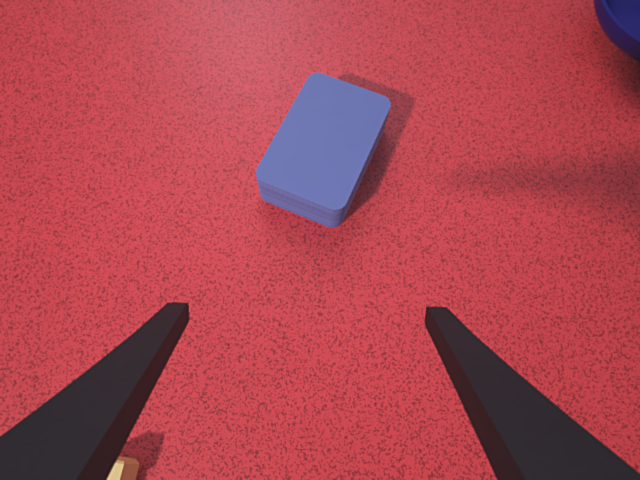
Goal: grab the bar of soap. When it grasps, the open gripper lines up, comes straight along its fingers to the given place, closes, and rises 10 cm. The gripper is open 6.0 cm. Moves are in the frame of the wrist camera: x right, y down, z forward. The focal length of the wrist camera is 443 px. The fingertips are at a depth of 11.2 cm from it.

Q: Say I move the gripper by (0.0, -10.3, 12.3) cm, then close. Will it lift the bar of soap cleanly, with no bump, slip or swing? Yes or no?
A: No
